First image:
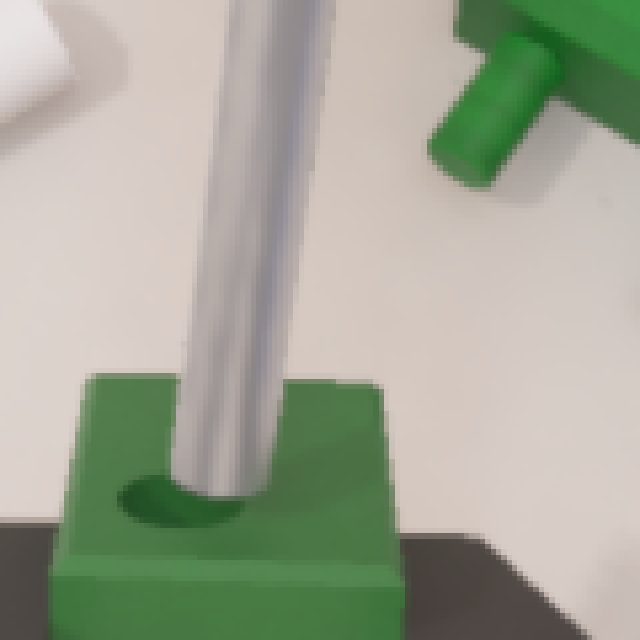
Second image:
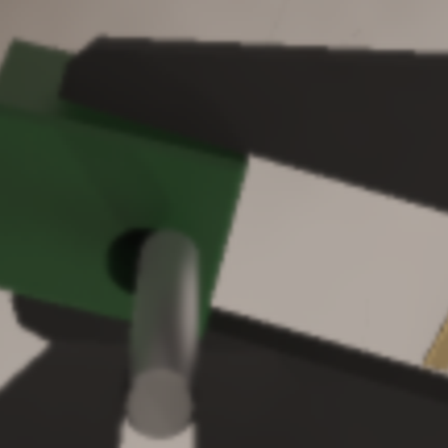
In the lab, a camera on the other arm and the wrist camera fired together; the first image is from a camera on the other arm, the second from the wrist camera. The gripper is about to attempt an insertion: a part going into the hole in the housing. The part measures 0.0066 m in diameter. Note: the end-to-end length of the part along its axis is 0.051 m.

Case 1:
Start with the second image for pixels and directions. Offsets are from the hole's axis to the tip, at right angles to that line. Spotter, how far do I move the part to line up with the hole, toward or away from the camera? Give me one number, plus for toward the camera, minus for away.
-2.1 mm

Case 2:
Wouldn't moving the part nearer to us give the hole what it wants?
No

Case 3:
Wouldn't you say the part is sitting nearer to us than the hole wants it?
Yes

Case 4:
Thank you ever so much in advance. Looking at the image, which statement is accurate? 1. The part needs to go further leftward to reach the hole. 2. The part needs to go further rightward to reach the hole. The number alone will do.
1

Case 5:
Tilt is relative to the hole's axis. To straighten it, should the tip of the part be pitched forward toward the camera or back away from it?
The tip should be pitched forward toward the camera.

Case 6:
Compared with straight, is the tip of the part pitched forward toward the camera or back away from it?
The tip is pitched back away from the camera.
